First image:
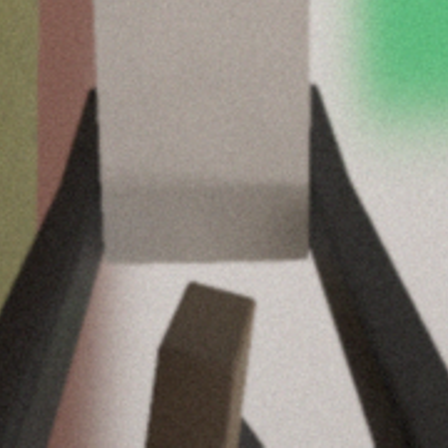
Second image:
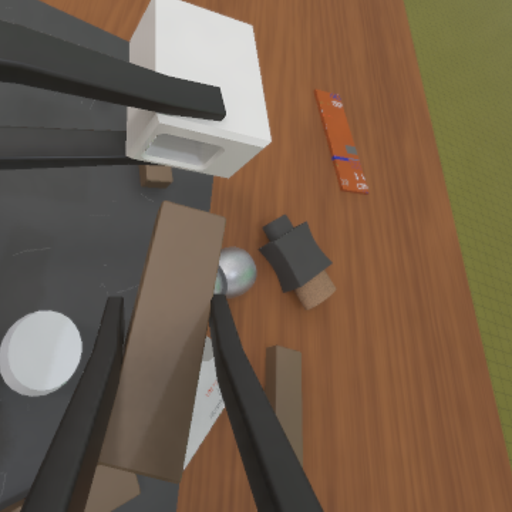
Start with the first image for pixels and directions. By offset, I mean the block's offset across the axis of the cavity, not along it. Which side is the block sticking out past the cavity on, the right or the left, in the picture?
right

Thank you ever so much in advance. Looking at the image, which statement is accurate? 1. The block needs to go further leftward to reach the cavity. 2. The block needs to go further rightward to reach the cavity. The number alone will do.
1

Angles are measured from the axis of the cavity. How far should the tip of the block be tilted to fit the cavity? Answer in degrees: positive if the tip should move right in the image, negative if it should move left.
-9°

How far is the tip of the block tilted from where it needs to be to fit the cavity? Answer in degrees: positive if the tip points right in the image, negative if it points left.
+9°

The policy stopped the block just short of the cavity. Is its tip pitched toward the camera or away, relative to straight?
Its tip is pitched away from the camera.

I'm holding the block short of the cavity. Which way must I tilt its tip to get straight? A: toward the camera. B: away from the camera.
A

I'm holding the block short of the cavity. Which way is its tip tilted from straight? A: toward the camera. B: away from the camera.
B

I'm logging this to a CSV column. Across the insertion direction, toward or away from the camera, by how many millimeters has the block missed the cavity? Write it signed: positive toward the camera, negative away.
-1

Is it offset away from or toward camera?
Away
